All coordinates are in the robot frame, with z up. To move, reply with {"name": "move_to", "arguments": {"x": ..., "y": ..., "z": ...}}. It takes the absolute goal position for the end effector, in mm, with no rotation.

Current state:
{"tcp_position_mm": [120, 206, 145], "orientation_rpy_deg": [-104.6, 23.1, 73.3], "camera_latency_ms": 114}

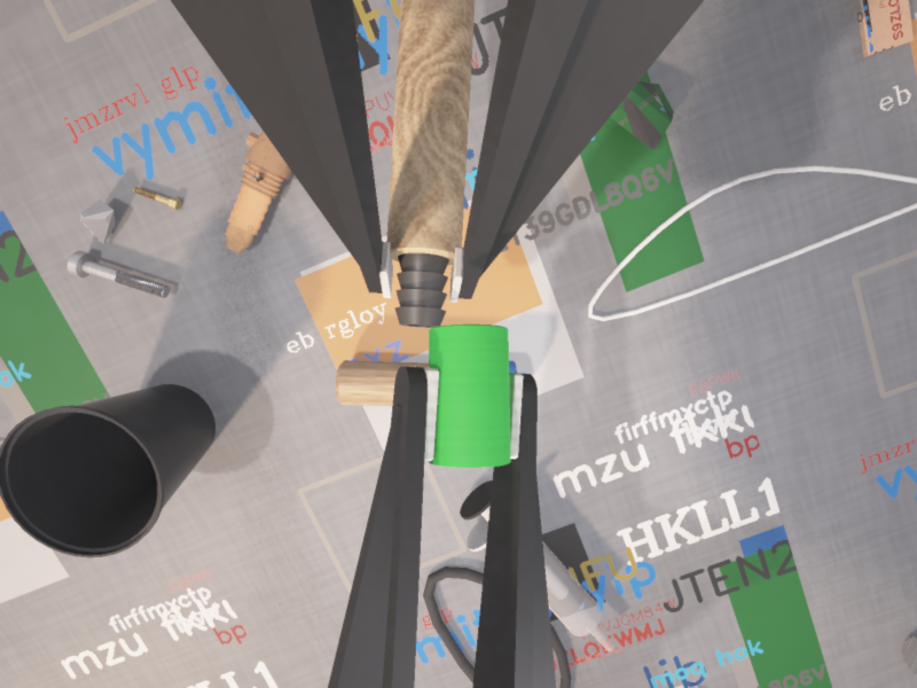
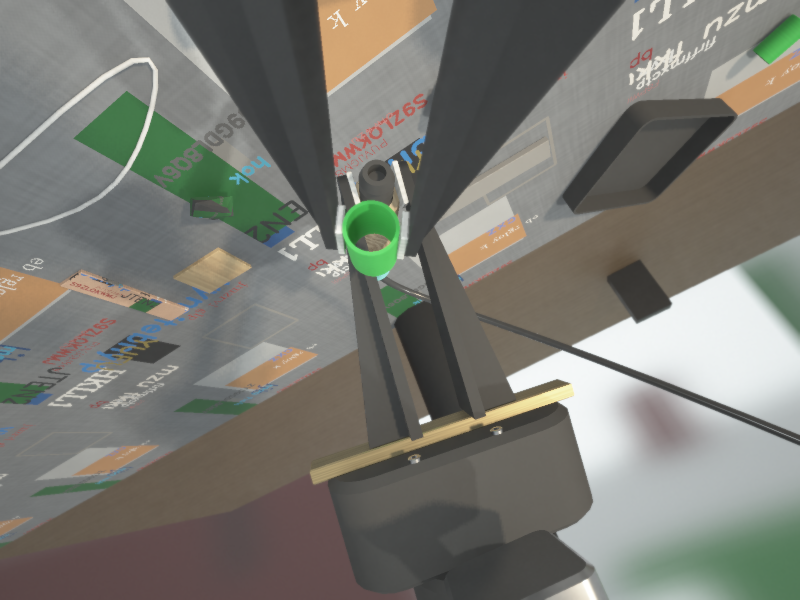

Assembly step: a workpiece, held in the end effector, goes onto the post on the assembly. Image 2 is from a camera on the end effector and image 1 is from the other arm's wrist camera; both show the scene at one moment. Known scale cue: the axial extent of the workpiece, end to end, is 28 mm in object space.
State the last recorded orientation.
[-104.6, 23.1, 73.3]
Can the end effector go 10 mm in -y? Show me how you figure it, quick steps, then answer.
Now at [120, 206, 145]
Move by [0, -10, 0]
x: 120 + 0 = 120
y: 206 - 10 = 196
z: 145 + 0 = 145
Answer: {"name": "move_to", "arguments": {"x": 120, "y": 196, "z": 145}}
